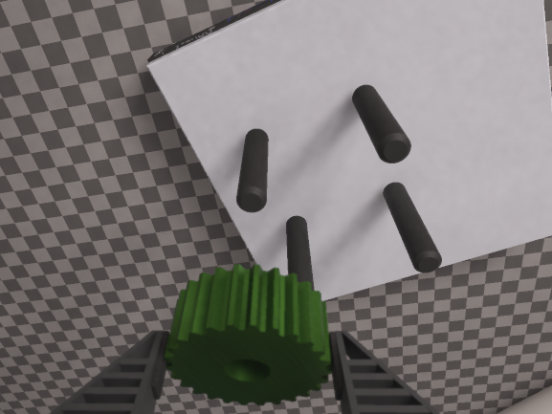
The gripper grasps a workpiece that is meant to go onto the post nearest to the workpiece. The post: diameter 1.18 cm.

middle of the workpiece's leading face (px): [251, 312]
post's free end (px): [251, 202]
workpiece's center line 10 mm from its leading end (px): [249, 343]
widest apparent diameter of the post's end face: 21 px
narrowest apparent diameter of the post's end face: 18 px
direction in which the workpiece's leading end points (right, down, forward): [0.05, -0.68, 0.73]
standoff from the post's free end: 49.9 mm
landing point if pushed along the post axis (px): [257, 218]

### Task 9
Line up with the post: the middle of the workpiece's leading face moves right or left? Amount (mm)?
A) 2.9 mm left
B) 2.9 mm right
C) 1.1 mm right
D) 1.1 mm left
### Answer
A

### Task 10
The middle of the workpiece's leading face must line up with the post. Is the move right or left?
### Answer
left

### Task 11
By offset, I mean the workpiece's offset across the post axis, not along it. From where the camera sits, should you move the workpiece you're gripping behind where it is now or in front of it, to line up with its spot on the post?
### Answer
In front

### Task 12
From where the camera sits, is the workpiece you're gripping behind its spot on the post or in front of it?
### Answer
Behind

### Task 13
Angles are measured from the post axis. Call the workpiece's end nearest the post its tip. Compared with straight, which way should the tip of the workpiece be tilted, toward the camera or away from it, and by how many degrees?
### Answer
Away from the camera, 10.9°

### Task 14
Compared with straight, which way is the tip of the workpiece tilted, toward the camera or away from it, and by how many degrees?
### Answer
Toward the camera, 10.9°
